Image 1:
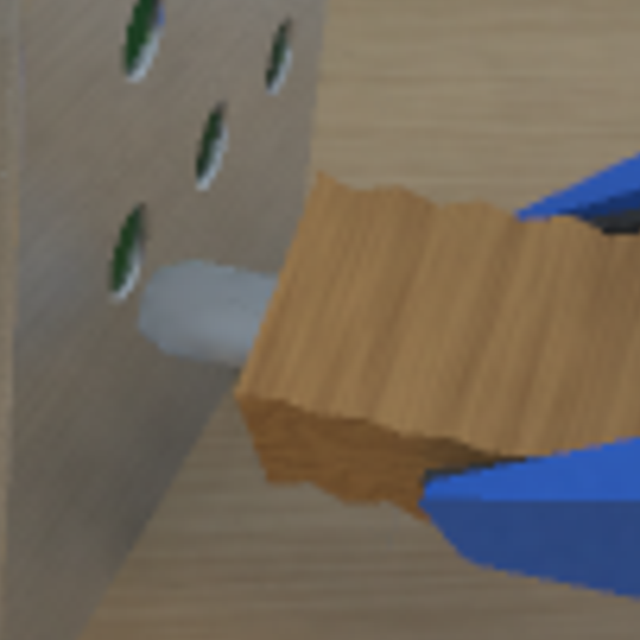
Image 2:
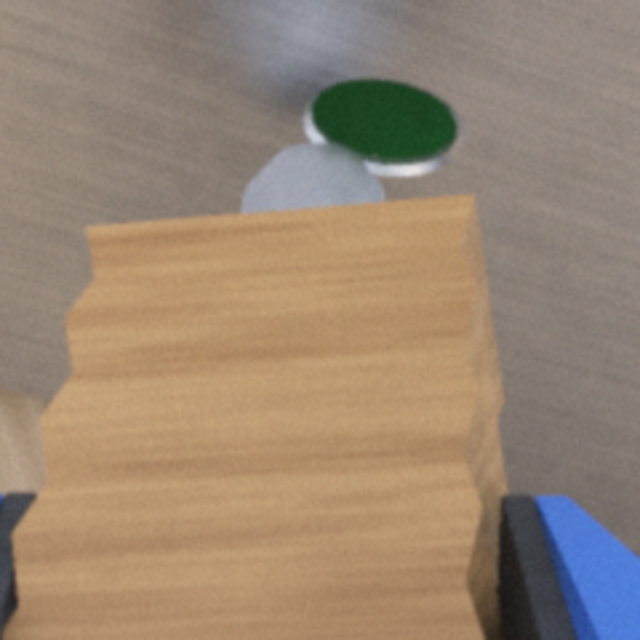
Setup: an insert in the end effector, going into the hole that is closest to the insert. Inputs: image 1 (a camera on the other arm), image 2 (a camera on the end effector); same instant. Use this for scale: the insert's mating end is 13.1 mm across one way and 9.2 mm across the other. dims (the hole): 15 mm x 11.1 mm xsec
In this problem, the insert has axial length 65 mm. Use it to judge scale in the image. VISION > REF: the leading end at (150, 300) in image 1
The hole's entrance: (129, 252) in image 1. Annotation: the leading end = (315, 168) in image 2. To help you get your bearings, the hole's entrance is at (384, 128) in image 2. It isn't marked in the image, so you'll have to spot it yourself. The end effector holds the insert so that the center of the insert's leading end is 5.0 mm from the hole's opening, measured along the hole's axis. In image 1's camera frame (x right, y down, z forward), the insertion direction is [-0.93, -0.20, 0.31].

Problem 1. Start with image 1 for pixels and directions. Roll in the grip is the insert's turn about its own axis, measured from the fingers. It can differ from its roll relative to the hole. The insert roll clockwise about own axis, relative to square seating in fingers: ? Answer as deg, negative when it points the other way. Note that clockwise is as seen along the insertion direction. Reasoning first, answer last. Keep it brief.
Across its leading end, its midline runs from (138, 329) to (162, 271)
Square in the fingers, that would run from (137, 326) to (163, 275)
So it's rolled about 11° counterclockwise
Answer: -11

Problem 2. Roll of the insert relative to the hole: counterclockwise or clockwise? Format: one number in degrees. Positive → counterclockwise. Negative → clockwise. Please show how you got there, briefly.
Across its leading end, its midline runs from (138, 329) to (162, 271)
Matched to the hole, that would run from (136, 314) to (164, 286)
So it's rolled about 35° counterclockwise
Answer: 35

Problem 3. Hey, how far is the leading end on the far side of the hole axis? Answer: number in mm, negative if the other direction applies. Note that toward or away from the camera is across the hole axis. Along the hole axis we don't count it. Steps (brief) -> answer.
Image 1: leading end at (150, 300), hole at (129, 252)
Image 2: leading end at (315, 168), hole at (384, 128)
Let g be the gap along the axis, d the offset away from image 1's camera, and s the offset downward in image 1
s ≈ 5.5 mm
In image 1 it looks 3.9 mm out along the axis: 0.97 g + 0.26 d = 3.9
In image 2 it looks -6.7 mm across the axis (right is positive): 0.54 d - 0.84 s = -6.7
Solving: g = 5.1 mm, d = -3.9 mm
Answer: -3.9

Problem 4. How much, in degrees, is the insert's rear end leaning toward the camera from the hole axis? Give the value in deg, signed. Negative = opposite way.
6
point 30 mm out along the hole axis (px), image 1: (355, 298)
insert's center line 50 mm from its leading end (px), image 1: (539, 382)
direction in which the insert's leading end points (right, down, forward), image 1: [-0.89, -0.20, 0.41]
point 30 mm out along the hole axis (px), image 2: (398, 382)
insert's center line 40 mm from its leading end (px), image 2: (285, 515)
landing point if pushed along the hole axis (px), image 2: (315, 130)
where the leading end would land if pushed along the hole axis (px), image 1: (113, 292)

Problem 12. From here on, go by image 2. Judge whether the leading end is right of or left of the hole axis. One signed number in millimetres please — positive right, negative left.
-6.7

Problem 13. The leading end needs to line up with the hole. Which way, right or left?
right
